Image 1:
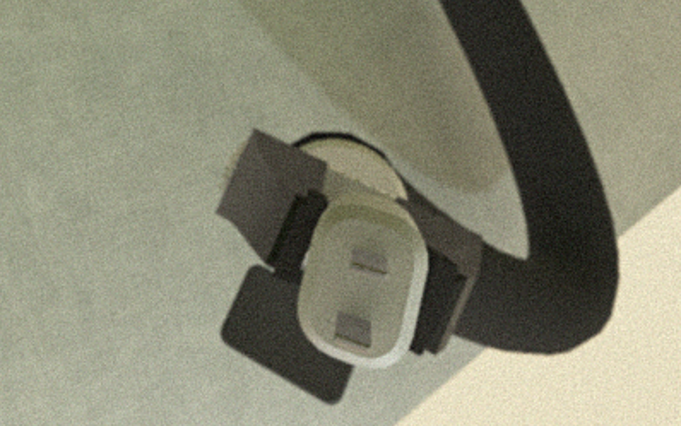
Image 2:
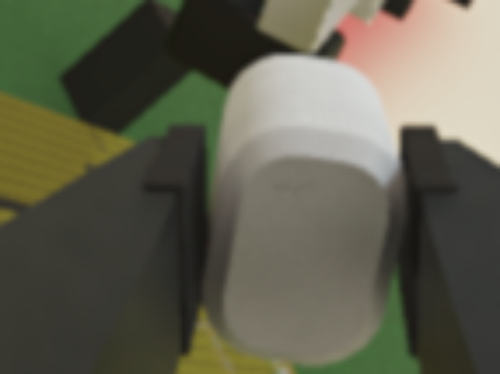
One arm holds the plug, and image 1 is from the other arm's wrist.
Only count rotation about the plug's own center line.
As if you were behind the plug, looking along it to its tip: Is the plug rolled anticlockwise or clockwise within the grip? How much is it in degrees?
Clockwise, 10°
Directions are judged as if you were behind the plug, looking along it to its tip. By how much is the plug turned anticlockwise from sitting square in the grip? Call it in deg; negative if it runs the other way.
-10
